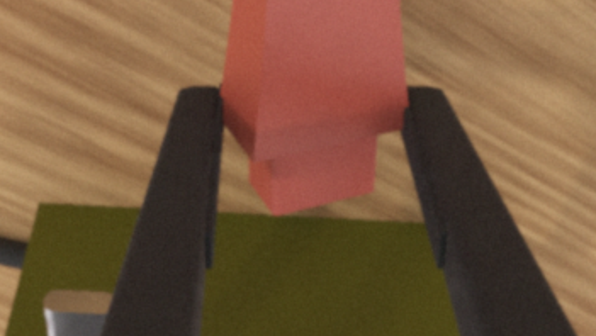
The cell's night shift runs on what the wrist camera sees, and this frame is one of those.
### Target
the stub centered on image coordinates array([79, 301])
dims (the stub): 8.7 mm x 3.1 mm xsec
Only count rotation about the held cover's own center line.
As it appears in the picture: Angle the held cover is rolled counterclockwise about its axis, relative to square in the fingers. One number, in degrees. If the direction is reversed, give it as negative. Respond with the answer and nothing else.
+23
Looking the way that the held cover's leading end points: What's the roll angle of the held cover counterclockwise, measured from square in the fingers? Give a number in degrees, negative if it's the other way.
+23
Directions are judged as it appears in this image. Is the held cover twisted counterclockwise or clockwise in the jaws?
Counterclockwise
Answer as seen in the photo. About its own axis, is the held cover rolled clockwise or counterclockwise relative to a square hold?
Counterclockwise
